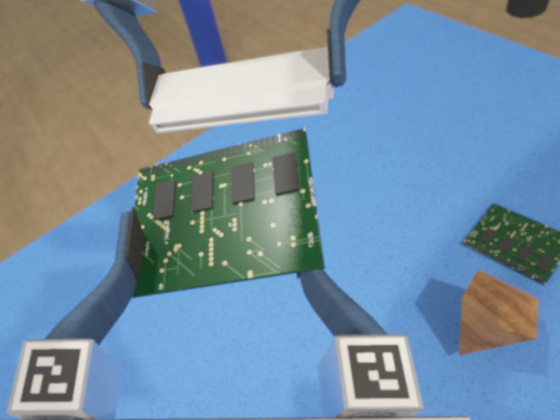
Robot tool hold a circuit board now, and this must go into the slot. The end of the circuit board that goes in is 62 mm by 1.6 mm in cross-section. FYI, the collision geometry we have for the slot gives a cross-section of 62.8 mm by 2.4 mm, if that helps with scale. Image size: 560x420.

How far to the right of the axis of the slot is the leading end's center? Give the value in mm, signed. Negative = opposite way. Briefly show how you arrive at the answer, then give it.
Leading end at (218, 150), slot at (232, 119)
Gap along the axis ≈ 14.2 mm
Pushed straight in, it lands at (224, 119)
Its miss has a component of 7.7 px to the left
Scale that way ≈ 2.74 px/mm
Offset = 7.7 / 2.74 = 2.8 mm
Final answer: -2.8
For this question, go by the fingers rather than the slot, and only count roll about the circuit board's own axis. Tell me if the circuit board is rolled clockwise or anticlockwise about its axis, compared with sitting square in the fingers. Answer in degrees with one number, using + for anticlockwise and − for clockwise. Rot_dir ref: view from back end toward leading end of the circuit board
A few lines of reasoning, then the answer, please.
Across its leading end, its midline runs from (142, 169) to (302, 129)
Square in the fingers, that would run from (133, 152) to (303, 148)
So it's rolled about 18° anticlockwise
Final answer: 18
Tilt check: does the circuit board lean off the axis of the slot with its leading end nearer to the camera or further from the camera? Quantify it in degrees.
further, 5 degrees
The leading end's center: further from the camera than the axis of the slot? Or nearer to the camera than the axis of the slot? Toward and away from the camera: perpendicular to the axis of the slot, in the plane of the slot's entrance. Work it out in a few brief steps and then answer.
Leading end at (218, 150), slot at (232, 119)
Gap along the axis ≈ 14.2 mm
Pushed straight in, it lands at (224, 119)
Its miss has a component of 2.4 px further from the camera
Scale that way ≈ 1.83 px/mm
Offset = 2.4 / 1.83 = 1.3 mm
Final answer: further
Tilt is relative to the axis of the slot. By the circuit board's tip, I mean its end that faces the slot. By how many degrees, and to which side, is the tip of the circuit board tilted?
9° to the left
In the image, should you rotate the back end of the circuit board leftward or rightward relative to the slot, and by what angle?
Leftward, 9°
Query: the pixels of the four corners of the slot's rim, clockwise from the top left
(156, 125), (318, 106), (319, 111), (159, 130)
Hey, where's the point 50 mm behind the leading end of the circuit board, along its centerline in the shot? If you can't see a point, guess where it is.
(217, 282)
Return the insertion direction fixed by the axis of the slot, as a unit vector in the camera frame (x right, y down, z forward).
[0.16, -0.87, 0.47]
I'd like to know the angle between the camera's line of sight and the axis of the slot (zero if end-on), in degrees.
49 degrees
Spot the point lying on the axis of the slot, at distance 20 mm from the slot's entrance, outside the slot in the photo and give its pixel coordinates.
(223, 163)
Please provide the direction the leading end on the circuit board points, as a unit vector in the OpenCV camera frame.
[0.00, -0.85, 0.53]
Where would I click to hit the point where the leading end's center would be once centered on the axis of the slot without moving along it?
(226, 150)
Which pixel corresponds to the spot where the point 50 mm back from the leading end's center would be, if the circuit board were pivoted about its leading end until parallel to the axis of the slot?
(189, 283)
